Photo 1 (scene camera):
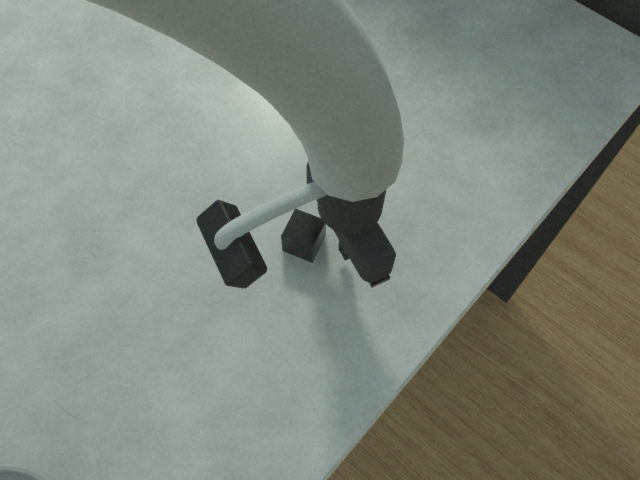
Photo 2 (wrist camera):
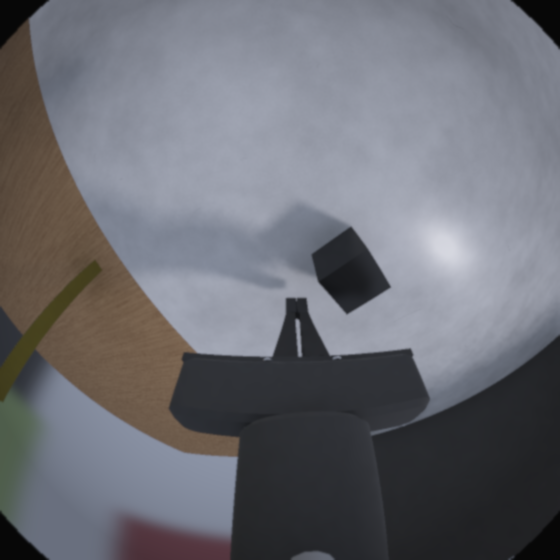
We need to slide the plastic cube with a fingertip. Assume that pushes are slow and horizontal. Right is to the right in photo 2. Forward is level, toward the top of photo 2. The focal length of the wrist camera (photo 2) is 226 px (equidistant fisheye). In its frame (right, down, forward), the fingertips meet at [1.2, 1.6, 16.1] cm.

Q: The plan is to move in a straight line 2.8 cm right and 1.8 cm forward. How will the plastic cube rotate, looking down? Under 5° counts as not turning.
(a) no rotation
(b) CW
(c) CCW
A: c

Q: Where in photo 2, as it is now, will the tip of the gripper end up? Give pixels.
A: [338, 281]
